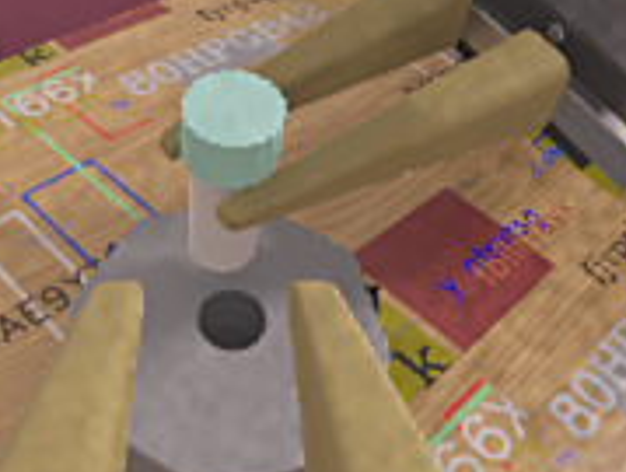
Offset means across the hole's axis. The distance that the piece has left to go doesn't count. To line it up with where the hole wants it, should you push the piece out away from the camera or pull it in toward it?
Pull in
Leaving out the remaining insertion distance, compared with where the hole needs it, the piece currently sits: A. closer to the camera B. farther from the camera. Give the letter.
B
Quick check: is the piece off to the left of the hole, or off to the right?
It's off to the left.
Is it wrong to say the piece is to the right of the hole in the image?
Yes
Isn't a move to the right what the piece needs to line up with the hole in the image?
Yes
